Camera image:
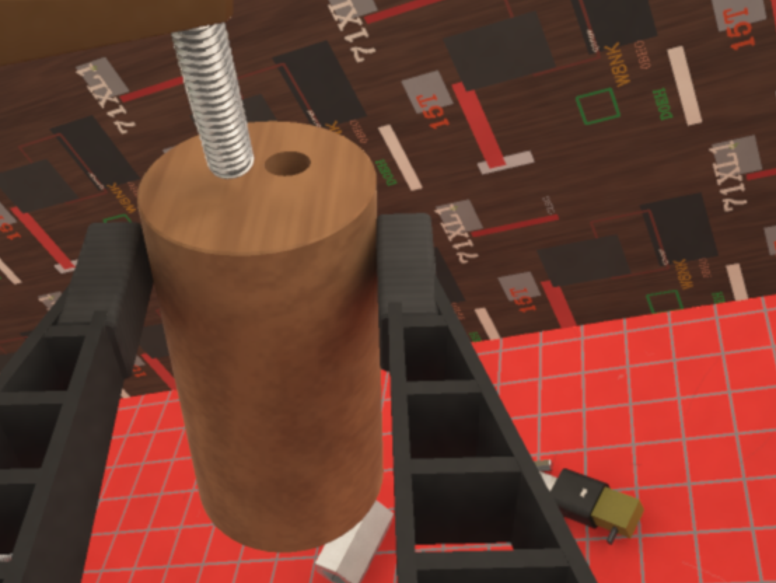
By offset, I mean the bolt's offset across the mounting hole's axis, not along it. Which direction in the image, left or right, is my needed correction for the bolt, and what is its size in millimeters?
Right, 9.8 mm

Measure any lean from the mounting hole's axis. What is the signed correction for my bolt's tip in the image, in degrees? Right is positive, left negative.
-3°

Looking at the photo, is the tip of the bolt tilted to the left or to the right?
To the right.

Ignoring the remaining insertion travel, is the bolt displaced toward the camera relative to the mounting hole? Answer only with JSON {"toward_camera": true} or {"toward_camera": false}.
{"toward_camera": true}

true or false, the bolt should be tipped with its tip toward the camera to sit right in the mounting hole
true
